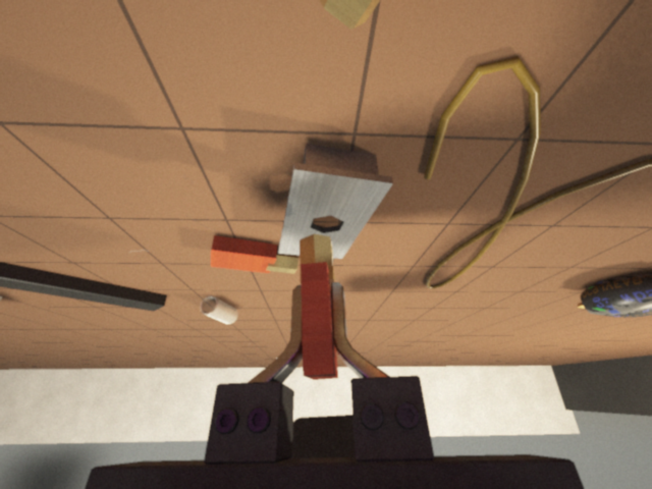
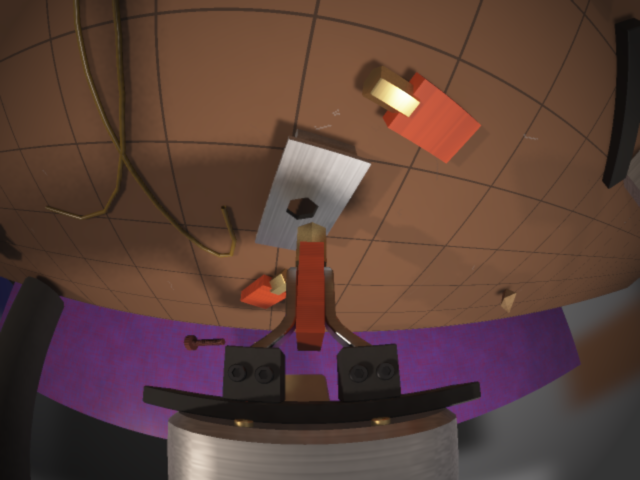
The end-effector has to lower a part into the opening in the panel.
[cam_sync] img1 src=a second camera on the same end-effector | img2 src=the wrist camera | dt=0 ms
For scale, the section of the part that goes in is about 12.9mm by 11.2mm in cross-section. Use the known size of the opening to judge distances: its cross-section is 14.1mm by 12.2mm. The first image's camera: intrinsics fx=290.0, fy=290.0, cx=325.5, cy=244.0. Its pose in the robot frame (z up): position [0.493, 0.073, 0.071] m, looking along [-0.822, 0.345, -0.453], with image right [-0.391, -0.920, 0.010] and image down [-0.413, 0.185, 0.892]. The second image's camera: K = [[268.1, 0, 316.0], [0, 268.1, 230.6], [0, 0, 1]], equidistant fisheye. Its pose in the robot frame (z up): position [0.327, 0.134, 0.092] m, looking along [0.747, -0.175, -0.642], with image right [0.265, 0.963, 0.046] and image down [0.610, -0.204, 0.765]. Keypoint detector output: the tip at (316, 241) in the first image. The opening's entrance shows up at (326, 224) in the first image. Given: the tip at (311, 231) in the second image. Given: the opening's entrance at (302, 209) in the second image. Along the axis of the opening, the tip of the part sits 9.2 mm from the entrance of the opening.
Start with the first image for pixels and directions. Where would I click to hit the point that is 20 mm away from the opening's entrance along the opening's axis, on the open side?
(327, 272)
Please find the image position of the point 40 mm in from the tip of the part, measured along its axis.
(321, 358)
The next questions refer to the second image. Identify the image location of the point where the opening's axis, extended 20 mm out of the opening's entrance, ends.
(302, 248)
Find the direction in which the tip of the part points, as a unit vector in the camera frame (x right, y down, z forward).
[0.01, -0.77, 0.63]
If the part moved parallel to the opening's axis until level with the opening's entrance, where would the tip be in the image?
(310, 215)
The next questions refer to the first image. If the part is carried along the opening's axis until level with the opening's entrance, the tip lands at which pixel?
(316, 220)
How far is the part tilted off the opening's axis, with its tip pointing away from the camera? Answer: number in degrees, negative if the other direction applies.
1
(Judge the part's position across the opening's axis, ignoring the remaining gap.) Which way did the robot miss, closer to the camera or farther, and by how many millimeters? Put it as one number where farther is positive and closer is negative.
-3 mm
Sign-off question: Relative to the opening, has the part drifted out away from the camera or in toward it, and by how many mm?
In toward the camera, 3 mm
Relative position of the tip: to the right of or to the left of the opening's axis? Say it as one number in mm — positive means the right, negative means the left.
-4
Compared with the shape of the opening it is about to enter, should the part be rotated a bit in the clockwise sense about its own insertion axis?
Yes
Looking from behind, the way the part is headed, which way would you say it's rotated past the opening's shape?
Counterclockwise.
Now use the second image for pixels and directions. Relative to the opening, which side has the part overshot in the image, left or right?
Right
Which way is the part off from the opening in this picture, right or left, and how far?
Right, 4 mm
